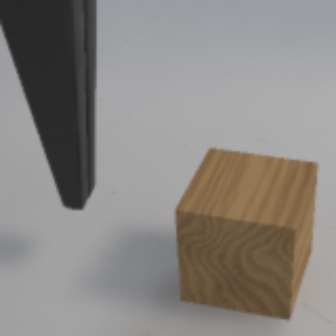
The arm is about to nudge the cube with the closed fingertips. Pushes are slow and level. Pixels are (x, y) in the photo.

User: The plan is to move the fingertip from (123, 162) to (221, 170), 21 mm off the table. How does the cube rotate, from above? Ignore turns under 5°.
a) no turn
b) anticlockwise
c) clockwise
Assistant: c
